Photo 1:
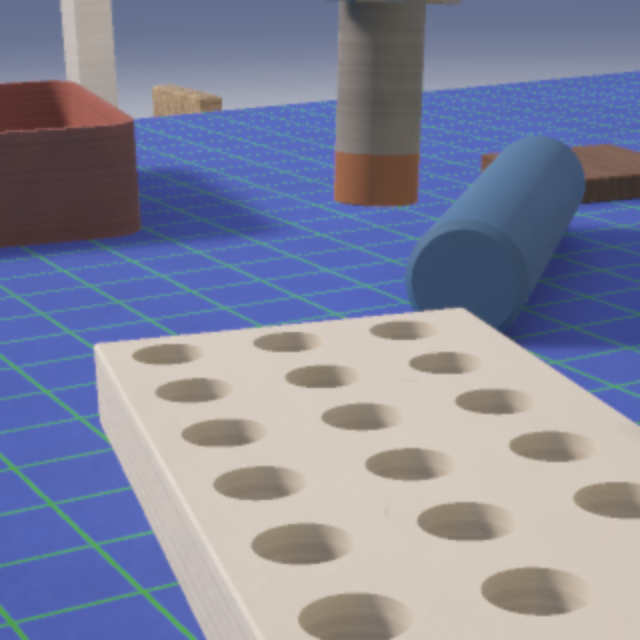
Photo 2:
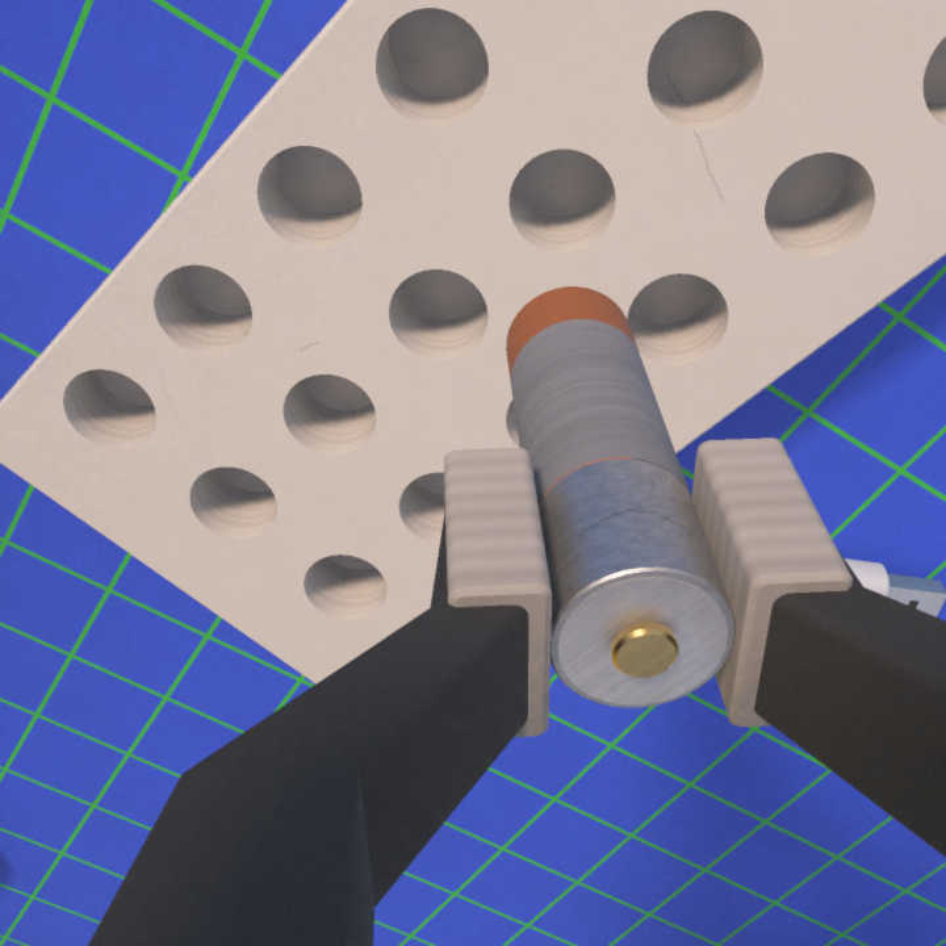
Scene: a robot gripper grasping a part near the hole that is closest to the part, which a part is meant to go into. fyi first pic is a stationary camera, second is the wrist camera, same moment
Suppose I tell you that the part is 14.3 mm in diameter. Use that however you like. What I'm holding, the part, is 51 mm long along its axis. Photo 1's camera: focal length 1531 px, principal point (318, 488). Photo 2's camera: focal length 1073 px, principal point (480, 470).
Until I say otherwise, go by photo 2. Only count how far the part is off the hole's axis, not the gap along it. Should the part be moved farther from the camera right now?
No
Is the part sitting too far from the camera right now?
Yes
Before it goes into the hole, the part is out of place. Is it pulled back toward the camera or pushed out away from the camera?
Pushed out
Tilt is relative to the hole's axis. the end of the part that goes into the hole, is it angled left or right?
left
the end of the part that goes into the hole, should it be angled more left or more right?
right
